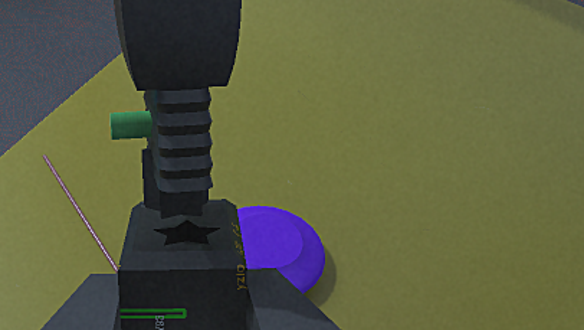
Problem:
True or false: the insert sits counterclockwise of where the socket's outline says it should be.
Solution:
True.
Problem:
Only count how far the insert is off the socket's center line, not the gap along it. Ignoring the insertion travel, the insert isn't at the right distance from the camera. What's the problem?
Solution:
It's too far from the camera.
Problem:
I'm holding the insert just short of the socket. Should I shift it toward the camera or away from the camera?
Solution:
I should shift it toward the camera.
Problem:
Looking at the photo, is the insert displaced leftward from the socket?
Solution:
Yes
